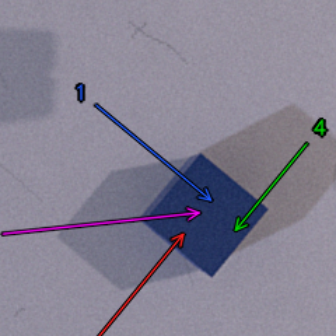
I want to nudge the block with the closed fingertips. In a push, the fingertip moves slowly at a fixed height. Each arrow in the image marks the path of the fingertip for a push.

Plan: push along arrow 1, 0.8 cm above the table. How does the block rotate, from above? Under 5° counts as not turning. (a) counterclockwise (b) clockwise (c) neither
b
